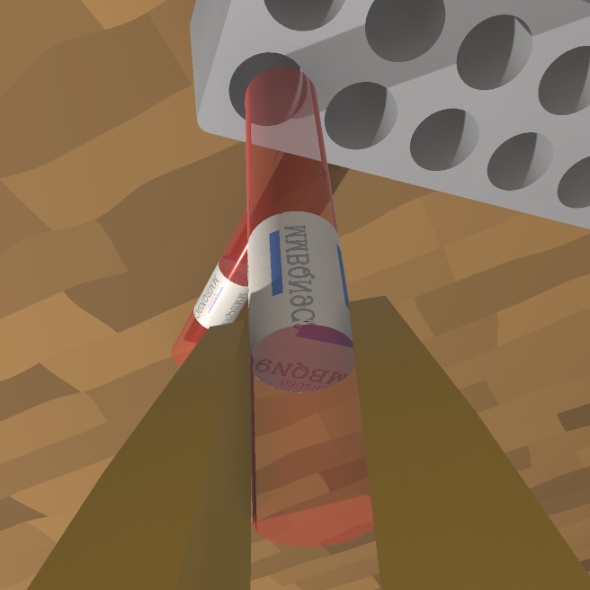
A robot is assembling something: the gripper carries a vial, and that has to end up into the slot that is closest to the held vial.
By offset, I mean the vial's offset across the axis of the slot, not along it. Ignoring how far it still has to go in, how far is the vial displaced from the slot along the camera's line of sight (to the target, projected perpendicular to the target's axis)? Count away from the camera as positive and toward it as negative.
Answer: +1.5 mm

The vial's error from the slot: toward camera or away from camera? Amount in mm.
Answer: Away from camera, 1.5 mm.

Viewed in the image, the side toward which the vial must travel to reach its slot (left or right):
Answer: Left

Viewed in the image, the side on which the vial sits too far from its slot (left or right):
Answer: Right

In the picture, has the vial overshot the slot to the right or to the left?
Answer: It has overshot to the right.

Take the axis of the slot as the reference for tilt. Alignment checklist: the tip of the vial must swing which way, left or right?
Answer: left

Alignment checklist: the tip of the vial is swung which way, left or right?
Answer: right

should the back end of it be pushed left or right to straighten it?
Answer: right
